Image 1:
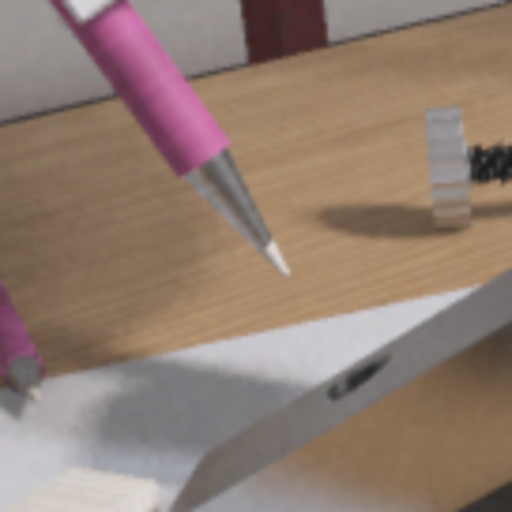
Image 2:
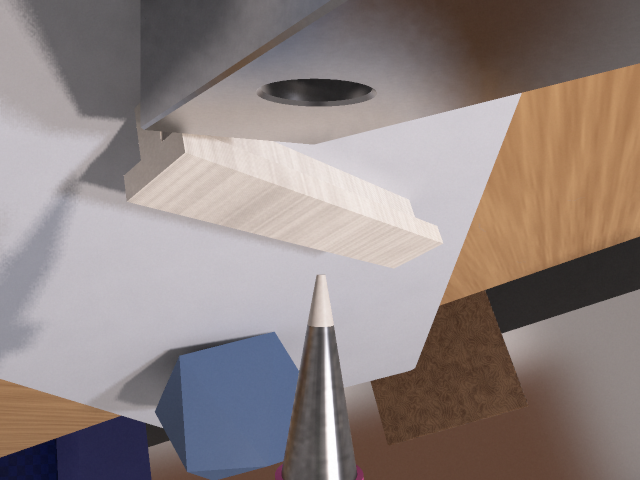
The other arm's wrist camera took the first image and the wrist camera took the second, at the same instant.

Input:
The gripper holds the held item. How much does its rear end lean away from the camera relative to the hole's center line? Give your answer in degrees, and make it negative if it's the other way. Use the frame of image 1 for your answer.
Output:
0
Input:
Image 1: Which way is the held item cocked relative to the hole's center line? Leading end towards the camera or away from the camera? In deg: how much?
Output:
0 degrees
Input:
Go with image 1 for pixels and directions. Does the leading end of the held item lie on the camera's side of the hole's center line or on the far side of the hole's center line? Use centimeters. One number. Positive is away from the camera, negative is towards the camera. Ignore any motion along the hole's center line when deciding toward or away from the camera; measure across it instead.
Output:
-0.06
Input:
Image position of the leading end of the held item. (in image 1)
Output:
(286, 275)
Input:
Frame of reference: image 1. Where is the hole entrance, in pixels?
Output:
(357, 377)
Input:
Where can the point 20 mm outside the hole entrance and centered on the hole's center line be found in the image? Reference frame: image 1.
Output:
(290, 285)
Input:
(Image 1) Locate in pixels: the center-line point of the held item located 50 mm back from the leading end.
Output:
(115, 38)
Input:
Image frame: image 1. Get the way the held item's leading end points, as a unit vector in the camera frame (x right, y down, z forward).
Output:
[0.58, 0.81, 0.08]
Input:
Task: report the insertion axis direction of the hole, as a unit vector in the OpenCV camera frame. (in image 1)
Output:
[0.58, 0.81, 0.08]
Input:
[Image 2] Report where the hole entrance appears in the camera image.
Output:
(316, 94)
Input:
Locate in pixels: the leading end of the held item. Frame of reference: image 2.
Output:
(320, 274)
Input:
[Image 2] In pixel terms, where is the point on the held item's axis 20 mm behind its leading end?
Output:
(319, 438)
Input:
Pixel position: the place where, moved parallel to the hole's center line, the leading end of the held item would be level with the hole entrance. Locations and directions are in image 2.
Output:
(322, 93)
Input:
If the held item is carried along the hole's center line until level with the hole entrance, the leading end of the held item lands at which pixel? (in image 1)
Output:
(359, 376)
